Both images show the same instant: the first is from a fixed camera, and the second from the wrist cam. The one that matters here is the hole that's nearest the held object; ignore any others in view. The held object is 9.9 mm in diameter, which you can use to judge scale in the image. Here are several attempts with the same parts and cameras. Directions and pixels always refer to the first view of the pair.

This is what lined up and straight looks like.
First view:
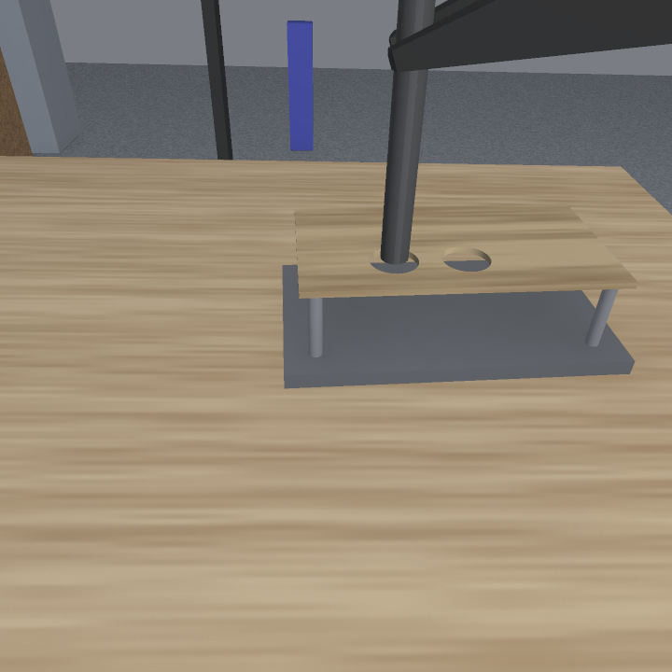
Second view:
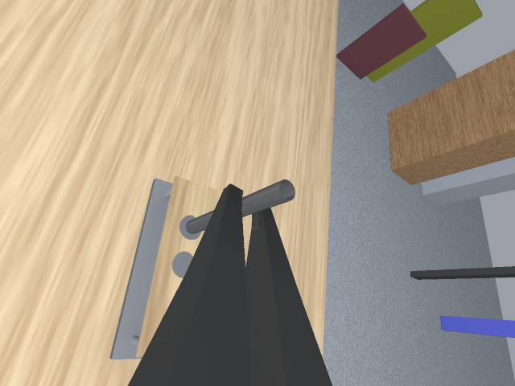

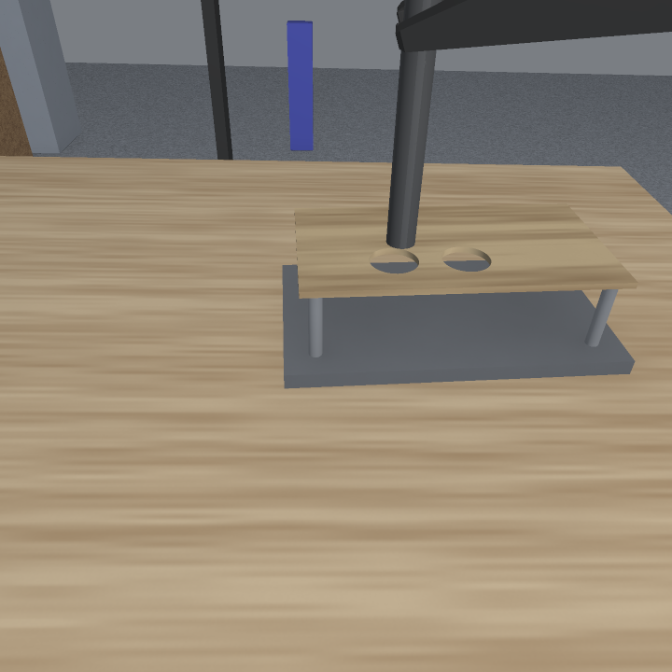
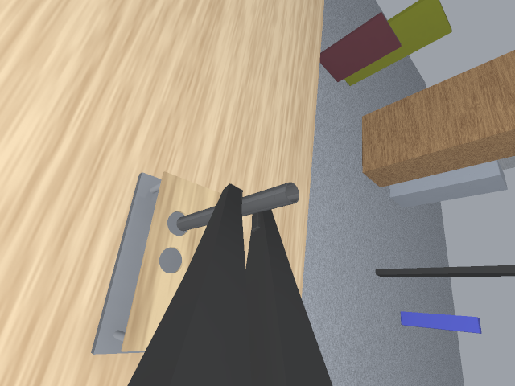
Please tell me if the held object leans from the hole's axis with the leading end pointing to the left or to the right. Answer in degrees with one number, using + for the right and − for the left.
0.0
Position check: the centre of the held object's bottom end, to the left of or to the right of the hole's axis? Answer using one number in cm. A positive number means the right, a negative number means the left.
0.2
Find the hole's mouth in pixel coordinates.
x=394, y=260
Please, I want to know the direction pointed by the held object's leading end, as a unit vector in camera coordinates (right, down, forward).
[-0.03, 0.80, 0.60]
